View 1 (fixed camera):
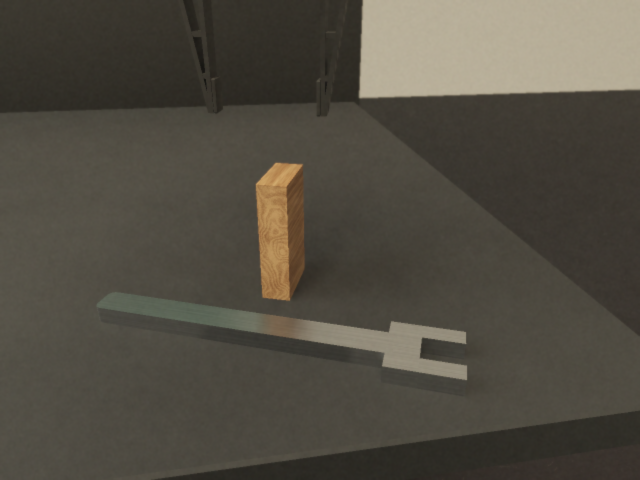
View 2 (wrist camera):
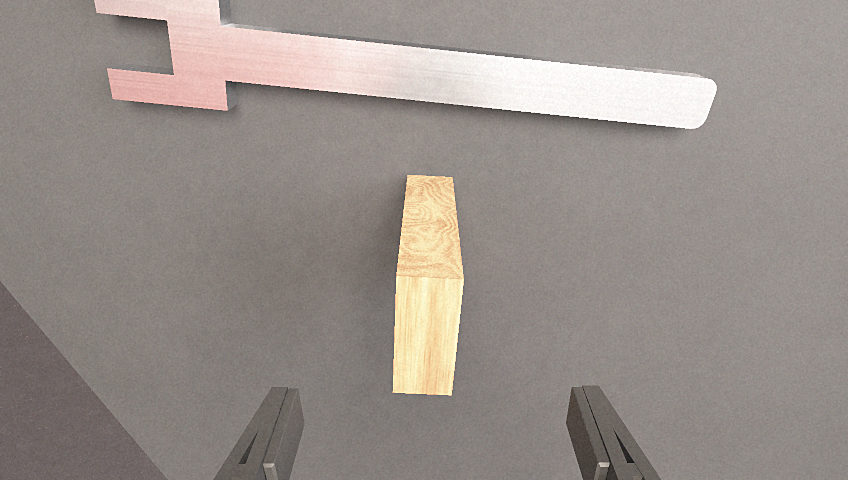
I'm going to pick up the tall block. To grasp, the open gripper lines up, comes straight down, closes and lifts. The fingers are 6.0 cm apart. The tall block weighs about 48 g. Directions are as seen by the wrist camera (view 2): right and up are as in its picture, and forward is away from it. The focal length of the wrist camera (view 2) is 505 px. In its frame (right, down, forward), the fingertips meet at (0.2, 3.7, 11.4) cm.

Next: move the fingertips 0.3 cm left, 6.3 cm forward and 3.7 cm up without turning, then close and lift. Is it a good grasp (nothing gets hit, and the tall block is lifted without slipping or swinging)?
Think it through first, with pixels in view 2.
Open fingertips: (335, 242) and (506, 240)
Their height above the table: 5.7 cm
Way in: clear.
The fingers overlap it by 2.8 cm from their tips.
Width at the pads: 2.0 cm
Once gripped, the pads press on it head-on.
Weight: about 48 g
Center of mass: (426, 270), 2.1 cm horizontally from the middle of where it's gripped
The pads can hold that.
Answer: Yes.

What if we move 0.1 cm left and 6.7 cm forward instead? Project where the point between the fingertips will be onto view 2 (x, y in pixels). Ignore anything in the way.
(427, 343)

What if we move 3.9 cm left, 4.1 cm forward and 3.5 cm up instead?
(305, 245)

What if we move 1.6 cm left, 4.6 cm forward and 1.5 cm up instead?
(380, 311)

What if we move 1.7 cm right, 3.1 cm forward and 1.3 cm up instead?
(490, 324)
